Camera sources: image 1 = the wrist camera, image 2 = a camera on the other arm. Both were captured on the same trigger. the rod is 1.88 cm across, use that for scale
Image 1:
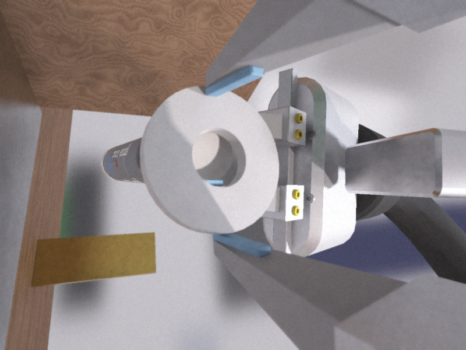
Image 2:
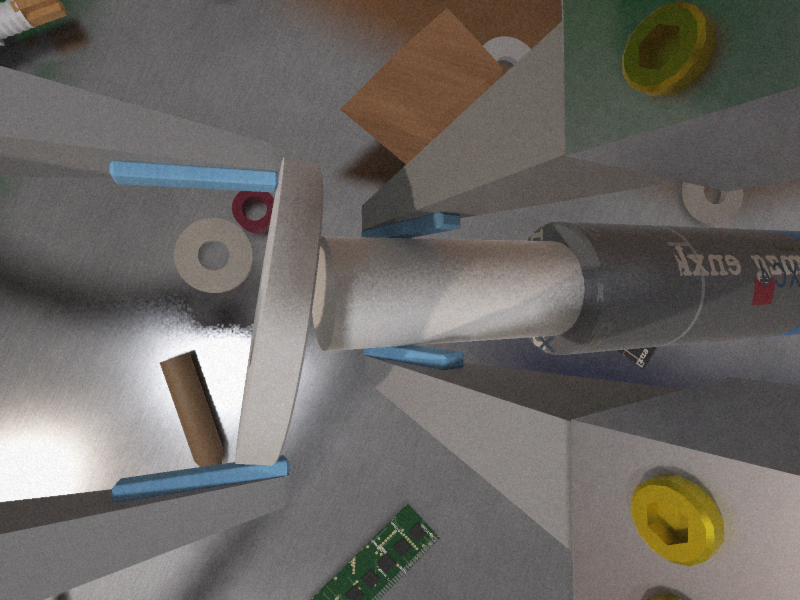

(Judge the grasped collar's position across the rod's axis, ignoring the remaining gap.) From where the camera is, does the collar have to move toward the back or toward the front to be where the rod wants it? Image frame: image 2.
front
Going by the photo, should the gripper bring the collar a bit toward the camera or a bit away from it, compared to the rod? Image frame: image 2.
A bit toward the camera, 1.7 mm.
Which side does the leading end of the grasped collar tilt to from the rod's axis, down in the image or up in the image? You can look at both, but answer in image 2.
Down
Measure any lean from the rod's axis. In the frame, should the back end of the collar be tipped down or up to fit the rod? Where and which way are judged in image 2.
down
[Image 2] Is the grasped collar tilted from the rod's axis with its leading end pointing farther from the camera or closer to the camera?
Closer
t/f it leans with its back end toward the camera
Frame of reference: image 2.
false
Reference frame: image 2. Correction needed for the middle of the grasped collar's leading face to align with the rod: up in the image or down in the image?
Up
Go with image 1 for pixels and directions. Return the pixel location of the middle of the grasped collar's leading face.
(212, 160)
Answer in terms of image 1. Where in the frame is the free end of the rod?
(210, 153)
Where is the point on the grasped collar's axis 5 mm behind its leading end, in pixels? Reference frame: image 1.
(220, 157)
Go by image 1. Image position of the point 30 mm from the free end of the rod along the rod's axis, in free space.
(268, 147)
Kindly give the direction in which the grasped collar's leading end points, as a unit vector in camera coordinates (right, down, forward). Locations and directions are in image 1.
[-0.50, 0.17, 0.85]
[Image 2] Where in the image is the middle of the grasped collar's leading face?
(293, 311)
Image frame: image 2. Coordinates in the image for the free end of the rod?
(321, 293)
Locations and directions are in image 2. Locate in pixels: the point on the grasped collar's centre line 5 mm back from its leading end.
(261, 307)
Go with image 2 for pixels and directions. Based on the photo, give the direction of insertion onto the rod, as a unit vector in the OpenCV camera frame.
[0.93, -0.02, 0.36]
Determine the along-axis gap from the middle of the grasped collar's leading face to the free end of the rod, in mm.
4.5
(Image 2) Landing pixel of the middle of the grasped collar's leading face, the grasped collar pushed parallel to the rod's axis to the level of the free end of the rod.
(320, 310)
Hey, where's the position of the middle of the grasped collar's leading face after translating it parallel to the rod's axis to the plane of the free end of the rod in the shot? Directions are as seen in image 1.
(206, 161)
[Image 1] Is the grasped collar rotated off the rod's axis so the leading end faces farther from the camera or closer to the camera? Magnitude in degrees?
2° farther
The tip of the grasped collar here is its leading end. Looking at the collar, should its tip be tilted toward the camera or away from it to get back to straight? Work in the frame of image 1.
toward
